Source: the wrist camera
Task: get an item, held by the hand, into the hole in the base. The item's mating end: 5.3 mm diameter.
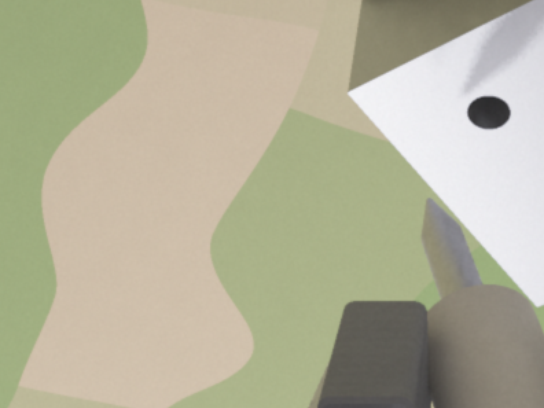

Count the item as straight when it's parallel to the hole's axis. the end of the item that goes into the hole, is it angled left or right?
left

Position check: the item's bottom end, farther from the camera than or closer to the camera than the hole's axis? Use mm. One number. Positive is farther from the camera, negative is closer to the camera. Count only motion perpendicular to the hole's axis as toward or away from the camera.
6.5

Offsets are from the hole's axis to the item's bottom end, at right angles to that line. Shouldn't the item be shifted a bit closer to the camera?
Yes

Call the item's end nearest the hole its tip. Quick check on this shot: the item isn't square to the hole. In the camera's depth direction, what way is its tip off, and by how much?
Away from the camera, 10°

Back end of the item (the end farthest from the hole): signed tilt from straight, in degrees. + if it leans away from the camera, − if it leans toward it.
-10°

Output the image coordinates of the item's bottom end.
[429, 200]

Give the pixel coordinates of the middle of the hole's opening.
[488, 112]

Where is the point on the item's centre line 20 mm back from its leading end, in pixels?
[463, 295]

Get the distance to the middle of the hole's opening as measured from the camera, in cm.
14.7 cm

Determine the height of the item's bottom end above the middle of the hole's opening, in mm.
10.5

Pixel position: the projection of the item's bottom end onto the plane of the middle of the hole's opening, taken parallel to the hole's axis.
[432, 146]

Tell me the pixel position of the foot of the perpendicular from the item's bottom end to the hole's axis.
[487, 166]
